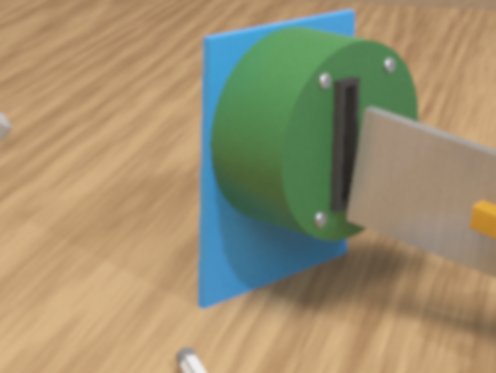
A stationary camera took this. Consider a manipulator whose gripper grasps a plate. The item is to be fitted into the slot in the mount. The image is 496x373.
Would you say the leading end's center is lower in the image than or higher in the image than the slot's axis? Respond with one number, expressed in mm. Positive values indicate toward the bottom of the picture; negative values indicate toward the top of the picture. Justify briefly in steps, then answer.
Leading end at [358, 163], slot at [348, 145]
Gap along the axis ≈ 5.7 mm
Pushed straight in, it lands at [349, 160]
Its miss has a component of 15.1 px toward the bottom of the picture
Scale that way ≈ 2.3 px/mm
Offset = 15.1 / 2.3 = 6.6 mm
Answer: 6.6
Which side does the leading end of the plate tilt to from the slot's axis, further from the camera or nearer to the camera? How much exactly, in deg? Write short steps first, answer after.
Leading end at [358, 163]
50 mm back along its center line: [455, 199]
If it were straight, that would be at [448, 186]
The difference has a component of 12.6 px further from the camera
At about 1.35 px/mm, that's 12.6 / 1.35 = 9.3 mm
Its tail end leans asin(9.3 / 50) = 11° that way, so its leading end points nearer to the camera
Answer: Nearer, 11 degrees
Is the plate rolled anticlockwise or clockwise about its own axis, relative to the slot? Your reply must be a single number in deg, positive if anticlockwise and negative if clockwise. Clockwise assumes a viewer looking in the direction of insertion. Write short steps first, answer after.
Across its leading end, its midline runs from [349, 218] to [368, 107]
Matched to the slot, that would run from [349, 218] to [368, 107]
So it's rolled about 0°
Answer: 0
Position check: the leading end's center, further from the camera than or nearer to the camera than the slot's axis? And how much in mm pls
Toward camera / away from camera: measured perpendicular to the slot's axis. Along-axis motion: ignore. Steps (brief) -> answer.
Leading end at [358, 163], slot at [348, 145]
Gap along the axis ≈ 5.7 mm
Pushed straight in, it lands at [349, 160]
Its miss has a component of 4.6 px further from the camera
Scale that way ≈ 1.44 px/mm
Offset = 4.6 / 1.44 = 3.2 mm
Answer: Further, 3.2 mm
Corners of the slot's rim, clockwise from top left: [345, 87], [356, 84], [352, 201], [341, 205]
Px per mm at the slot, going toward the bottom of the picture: 2.3
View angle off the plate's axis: 62 degrees
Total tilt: 12 degrees
